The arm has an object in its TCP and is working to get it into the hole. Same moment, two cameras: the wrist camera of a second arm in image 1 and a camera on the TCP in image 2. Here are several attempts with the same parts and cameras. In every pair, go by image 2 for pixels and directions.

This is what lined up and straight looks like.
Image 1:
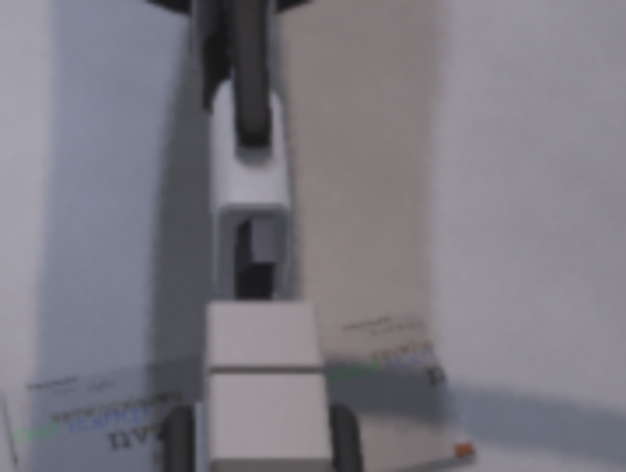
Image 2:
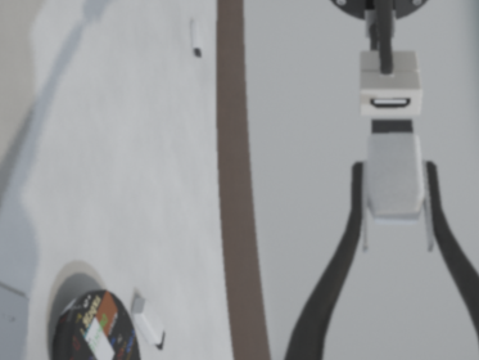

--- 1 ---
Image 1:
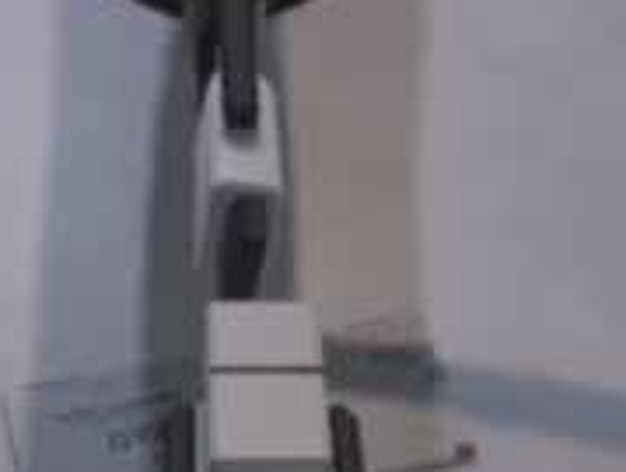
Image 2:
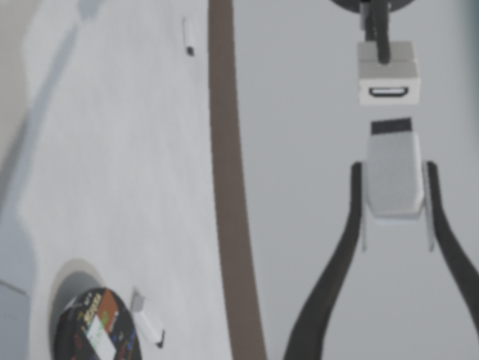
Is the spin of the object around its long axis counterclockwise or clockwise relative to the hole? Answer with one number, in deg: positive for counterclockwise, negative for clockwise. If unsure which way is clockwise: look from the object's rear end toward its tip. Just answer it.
8
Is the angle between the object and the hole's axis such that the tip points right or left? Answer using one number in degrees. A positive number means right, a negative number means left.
1
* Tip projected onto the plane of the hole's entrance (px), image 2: (388, 95)
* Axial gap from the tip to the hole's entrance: 1.4 cm

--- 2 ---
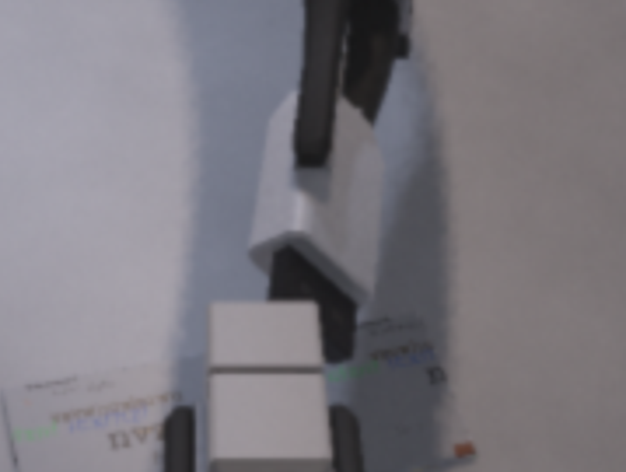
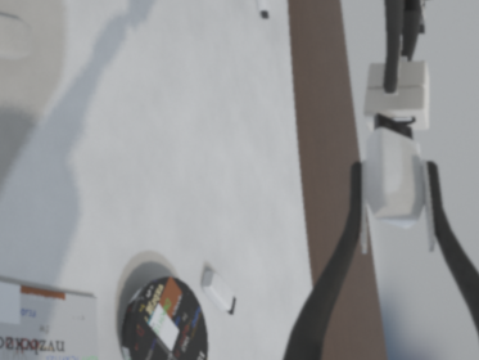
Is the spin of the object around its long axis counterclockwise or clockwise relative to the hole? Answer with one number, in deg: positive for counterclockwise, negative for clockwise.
-41
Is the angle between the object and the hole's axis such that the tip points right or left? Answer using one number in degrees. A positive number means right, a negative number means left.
-6
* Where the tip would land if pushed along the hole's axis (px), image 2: (392, 111)
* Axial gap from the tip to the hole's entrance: 0.5 cm

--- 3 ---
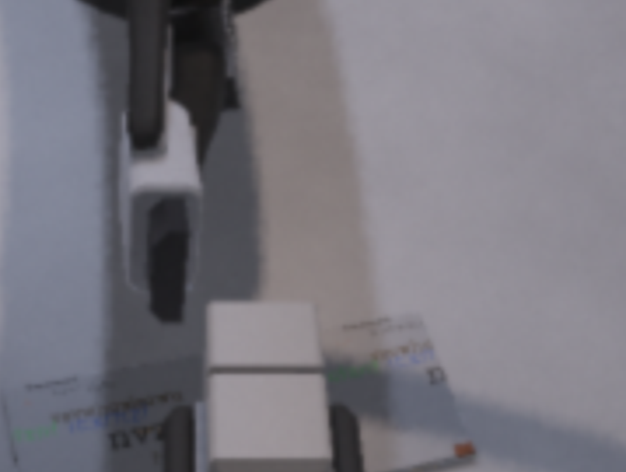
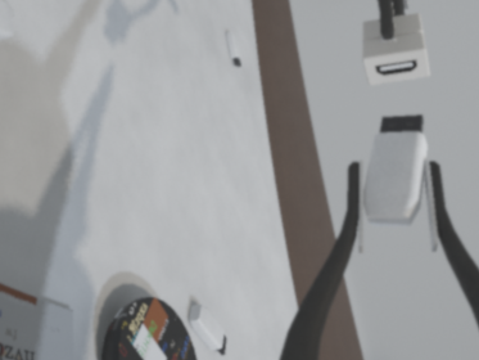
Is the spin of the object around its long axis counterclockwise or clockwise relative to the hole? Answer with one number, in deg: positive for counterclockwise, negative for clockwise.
4
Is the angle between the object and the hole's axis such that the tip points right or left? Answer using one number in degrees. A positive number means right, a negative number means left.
10
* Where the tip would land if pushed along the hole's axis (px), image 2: (401, 90)
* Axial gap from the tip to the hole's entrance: 1.4 cm
